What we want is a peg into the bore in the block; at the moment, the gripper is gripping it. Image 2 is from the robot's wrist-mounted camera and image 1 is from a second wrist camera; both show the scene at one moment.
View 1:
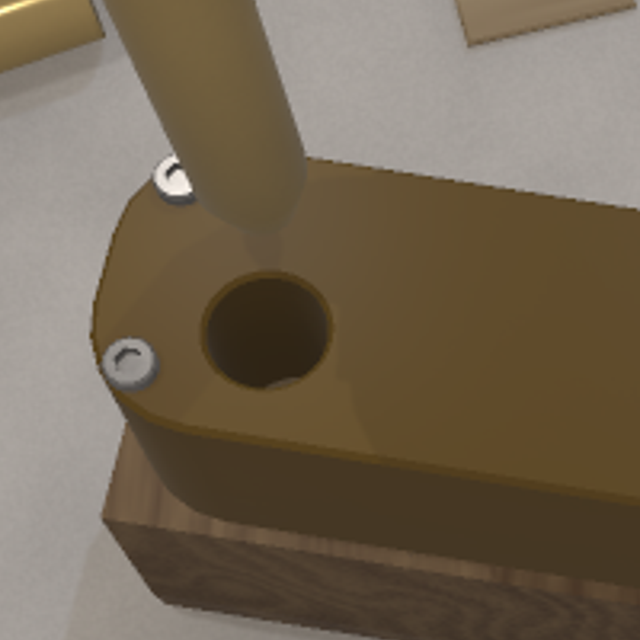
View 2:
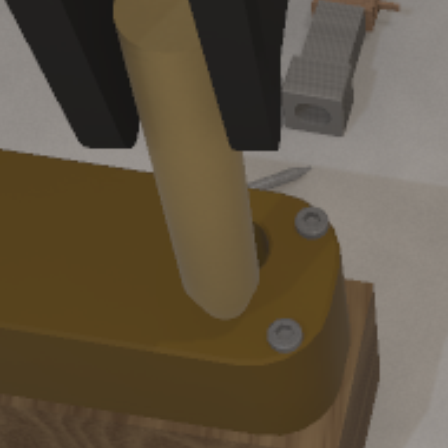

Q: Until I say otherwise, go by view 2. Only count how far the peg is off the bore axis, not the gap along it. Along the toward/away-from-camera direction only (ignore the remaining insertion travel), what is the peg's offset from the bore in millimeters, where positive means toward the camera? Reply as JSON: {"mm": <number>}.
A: {"mm": 11.2}
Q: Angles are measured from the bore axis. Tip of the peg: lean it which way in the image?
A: Right
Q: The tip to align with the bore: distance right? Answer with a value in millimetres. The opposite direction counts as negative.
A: 3.1
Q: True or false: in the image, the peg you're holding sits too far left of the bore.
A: True
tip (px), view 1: (262, 204)
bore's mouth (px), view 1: (266, 330)
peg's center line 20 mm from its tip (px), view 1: (217, 93)
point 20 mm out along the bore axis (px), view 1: (236, 231)
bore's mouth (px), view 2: (230, 245)
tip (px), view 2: (225, 299)
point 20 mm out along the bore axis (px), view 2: (207, 165)
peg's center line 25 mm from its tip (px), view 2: (205, 197)
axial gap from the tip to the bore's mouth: 3.6 mm
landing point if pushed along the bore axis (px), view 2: (229, 311)
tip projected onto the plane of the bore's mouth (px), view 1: (267, 222)
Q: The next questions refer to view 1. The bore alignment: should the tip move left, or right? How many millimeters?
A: 2.9 mm left
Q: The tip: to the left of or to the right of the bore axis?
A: right
